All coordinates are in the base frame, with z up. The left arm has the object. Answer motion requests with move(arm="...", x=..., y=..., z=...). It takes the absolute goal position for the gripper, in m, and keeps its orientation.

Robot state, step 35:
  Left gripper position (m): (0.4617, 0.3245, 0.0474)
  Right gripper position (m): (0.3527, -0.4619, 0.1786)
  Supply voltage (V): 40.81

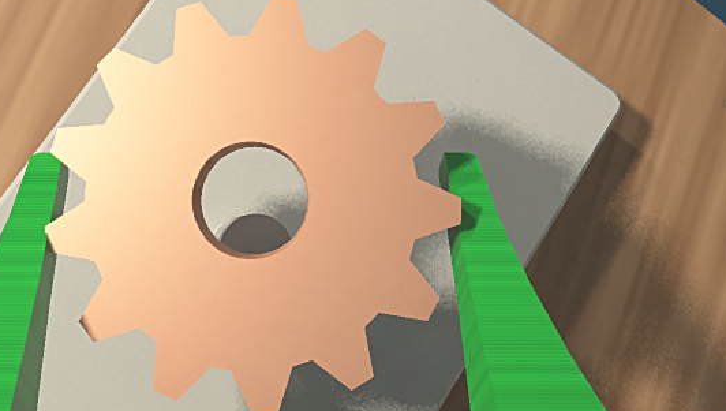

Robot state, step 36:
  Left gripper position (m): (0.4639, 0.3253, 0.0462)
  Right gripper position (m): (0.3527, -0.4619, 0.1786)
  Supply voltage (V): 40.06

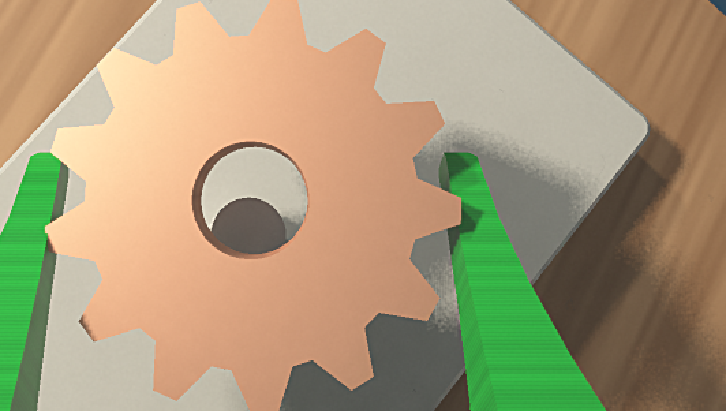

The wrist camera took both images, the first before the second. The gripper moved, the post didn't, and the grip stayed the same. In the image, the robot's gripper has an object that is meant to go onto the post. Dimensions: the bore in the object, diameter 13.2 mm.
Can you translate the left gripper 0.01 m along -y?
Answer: move(arm="left", x=0.4639, y=0.3153, z=0.0462)
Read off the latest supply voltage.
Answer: 40.06 V
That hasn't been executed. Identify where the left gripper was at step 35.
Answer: (0.4617, 0.3245, 0.0474)
